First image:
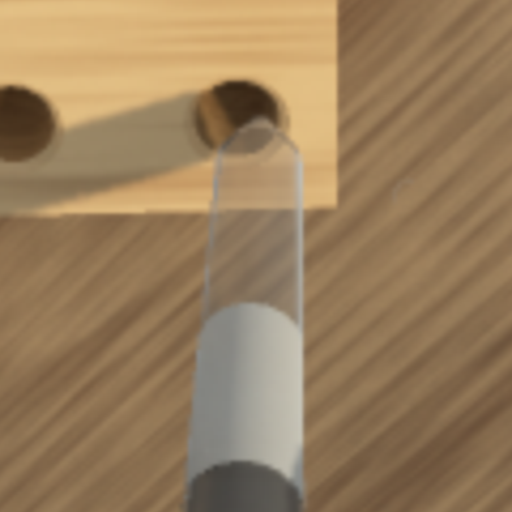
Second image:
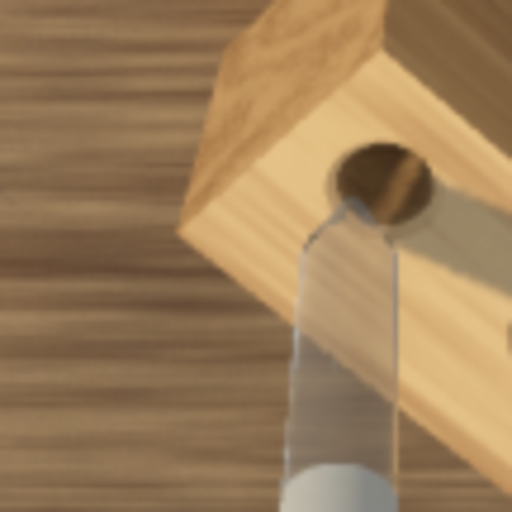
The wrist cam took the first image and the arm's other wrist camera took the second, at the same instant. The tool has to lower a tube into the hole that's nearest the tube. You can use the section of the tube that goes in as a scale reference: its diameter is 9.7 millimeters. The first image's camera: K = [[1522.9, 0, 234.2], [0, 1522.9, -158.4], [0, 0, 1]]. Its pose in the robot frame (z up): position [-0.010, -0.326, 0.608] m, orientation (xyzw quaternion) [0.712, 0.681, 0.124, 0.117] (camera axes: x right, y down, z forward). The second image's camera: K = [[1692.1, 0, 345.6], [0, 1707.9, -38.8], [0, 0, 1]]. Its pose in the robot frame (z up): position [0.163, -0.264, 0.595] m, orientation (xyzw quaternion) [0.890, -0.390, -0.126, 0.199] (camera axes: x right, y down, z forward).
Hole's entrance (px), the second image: (384, 190)
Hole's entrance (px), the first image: (237, 123)

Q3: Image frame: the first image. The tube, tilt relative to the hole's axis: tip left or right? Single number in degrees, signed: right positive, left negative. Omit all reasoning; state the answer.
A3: 3

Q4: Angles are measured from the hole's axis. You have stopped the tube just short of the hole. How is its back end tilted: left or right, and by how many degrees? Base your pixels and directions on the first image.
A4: Left, 3°
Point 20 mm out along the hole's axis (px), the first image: (240, 218)
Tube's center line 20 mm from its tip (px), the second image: (346, 340)

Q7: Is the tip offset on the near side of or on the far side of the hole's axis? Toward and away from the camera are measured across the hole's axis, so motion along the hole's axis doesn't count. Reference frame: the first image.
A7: Near side
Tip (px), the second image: (351, 206)
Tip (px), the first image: (260, 125)
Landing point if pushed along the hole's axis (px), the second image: (354, 185)
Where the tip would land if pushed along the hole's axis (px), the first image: (259, 109)

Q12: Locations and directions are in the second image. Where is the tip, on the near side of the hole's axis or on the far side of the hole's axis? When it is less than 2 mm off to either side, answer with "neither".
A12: neither

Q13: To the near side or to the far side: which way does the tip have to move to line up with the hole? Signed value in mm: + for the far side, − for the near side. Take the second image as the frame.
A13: 0
